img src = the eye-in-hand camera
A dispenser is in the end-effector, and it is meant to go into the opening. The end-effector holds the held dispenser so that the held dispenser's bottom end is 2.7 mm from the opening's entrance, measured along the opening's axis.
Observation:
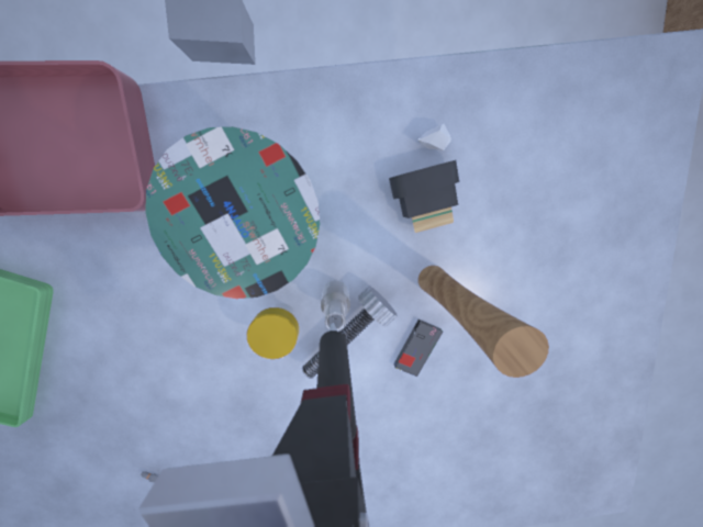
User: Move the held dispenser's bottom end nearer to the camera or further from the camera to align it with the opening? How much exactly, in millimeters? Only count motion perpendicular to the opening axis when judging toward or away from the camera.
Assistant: 0.8 mm nearer
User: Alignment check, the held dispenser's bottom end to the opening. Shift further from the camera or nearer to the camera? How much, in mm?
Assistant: 0.8 mm nearer
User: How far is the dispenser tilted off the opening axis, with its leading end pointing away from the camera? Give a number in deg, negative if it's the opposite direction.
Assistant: -2
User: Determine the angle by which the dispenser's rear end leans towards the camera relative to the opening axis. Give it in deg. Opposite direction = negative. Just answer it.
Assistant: -2
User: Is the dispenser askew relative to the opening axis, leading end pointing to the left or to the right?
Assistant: left
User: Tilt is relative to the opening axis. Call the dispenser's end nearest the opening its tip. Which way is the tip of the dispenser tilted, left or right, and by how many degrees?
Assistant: Left, 2 degrees
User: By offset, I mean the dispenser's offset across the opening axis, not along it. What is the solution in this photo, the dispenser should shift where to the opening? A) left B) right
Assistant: B
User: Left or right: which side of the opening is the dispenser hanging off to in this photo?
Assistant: left
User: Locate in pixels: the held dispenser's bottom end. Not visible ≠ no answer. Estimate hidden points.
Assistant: (332, 324)
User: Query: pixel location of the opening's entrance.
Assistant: (335, 321)
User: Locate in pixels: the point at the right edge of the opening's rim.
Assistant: (343, 322)
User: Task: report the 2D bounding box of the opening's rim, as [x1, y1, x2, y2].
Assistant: [327, 314, 343, 329]
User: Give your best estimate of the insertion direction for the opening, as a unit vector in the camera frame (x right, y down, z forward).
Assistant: [-0.05, -0.23, 0.97]
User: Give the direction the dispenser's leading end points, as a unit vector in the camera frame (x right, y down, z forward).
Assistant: [-0.08, -0.26, 0.96]
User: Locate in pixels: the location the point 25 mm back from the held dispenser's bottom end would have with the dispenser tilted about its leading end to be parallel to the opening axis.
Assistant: (332, 341)
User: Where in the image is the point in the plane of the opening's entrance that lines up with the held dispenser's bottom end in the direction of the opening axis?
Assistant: (332, 322)
